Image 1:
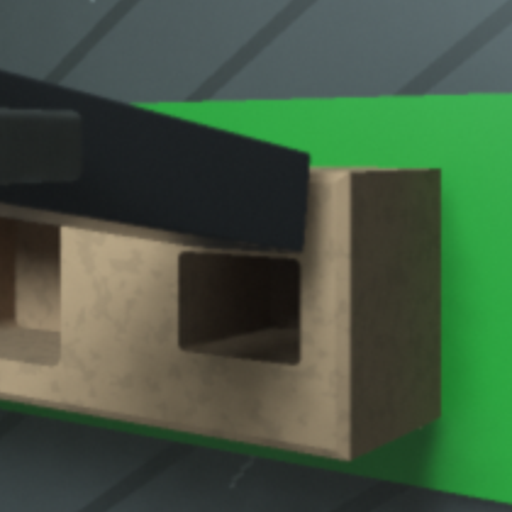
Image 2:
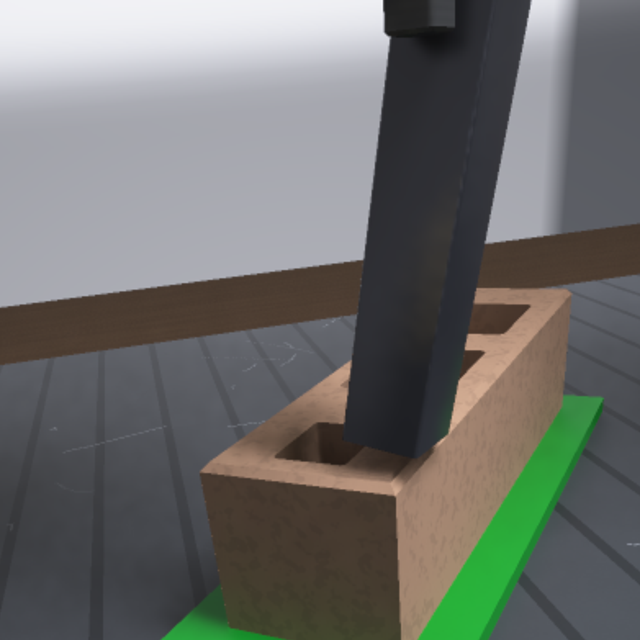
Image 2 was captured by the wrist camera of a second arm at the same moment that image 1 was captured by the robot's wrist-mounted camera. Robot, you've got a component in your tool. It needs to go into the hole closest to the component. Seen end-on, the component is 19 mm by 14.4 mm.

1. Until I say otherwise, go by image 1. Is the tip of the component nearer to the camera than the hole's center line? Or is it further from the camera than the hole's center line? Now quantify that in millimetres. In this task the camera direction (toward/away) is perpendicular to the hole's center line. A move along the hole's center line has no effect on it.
Nearer, 6.9 mm
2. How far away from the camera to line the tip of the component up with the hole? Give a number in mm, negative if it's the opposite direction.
6.9
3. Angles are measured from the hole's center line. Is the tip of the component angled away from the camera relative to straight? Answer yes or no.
no
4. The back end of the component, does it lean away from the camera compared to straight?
Yes
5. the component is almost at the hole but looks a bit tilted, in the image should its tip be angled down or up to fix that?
its tip should be angled up.
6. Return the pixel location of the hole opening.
(237, 306)
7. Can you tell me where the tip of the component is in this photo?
(249, 201)
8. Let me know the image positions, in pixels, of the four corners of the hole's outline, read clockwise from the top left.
(177, 250), (301, 258), (301, 366), (177, 350)
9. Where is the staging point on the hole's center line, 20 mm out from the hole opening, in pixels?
(167, 320)
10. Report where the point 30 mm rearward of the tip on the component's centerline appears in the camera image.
(115, 173)
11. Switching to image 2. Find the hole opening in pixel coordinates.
(329, 442)
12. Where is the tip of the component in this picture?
(397, 436)
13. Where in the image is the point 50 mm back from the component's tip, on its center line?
(447, 113)
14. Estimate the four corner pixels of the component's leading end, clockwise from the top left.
(340, 440), (380, 416), (449, 433), (416, 459)
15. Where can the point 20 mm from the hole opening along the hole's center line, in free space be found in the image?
(320, 338)
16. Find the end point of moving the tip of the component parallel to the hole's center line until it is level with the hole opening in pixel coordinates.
(397, 457)
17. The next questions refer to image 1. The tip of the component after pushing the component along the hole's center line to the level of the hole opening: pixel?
(261, 200)
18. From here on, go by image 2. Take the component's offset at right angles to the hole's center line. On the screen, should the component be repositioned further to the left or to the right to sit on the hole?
It should be repositioned further to the left.
